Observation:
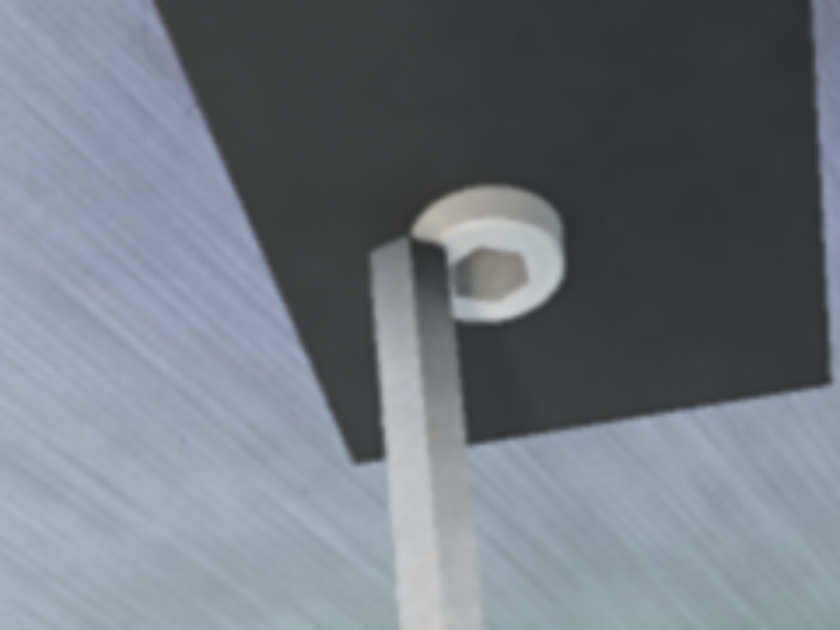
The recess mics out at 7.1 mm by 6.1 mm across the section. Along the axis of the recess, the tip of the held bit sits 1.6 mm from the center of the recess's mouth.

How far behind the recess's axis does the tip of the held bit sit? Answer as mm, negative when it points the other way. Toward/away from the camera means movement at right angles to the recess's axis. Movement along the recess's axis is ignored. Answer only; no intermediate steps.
-4.6
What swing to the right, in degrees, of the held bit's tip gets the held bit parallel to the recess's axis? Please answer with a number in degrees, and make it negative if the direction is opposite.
2
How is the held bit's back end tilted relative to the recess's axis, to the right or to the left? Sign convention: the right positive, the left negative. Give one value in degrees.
2
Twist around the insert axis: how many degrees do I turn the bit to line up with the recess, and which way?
11°, counterclockwise
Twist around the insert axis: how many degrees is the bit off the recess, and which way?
11°, clockwise
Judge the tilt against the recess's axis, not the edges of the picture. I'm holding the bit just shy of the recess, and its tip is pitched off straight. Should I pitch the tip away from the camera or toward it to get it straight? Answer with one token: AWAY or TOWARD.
AWAY
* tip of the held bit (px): [408, 258]
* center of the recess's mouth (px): [488, 275]
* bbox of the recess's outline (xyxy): [446, 247, 529, 302]
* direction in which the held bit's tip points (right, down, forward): [-0.05, -0.93, 0.35]
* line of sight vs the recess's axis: 50 degrees
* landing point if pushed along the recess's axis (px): [407, 241]
